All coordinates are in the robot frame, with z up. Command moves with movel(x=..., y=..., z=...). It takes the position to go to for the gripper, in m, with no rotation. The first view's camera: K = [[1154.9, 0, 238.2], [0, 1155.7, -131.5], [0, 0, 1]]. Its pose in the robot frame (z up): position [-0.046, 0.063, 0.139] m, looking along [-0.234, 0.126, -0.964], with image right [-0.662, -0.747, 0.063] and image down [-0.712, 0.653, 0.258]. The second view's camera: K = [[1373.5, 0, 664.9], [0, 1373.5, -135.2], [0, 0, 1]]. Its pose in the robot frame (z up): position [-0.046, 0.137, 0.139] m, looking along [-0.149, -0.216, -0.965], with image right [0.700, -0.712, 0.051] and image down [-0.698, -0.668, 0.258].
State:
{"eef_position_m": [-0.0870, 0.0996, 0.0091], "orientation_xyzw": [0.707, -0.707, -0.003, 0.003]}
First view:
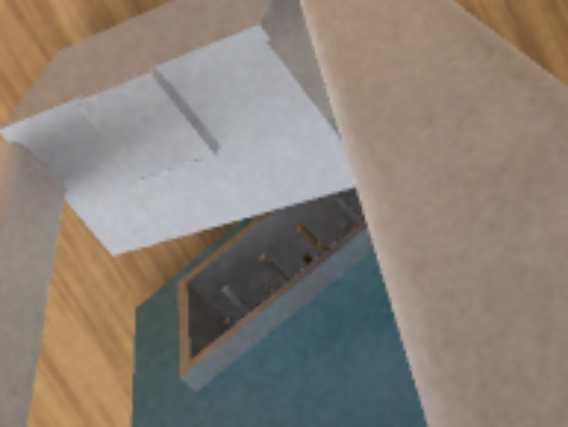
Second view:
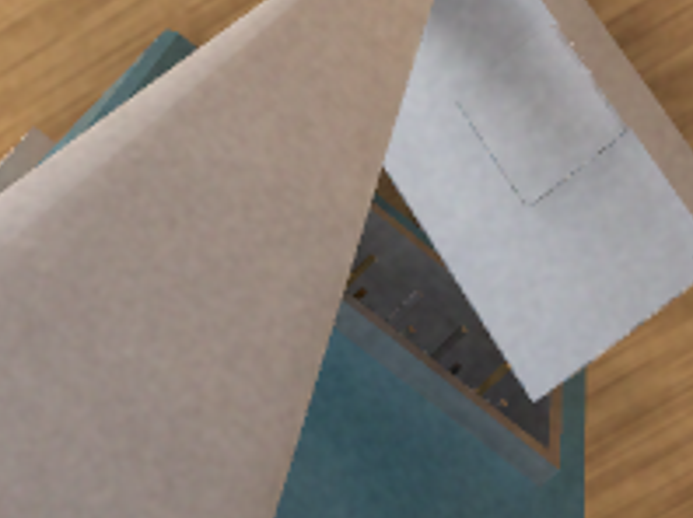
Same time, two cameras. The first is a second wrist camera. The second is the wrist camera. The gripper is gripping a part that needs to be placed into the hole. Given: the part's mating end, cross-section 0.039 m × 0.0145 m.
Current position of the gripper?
[-0.0870, 0.0996, 0.0091]
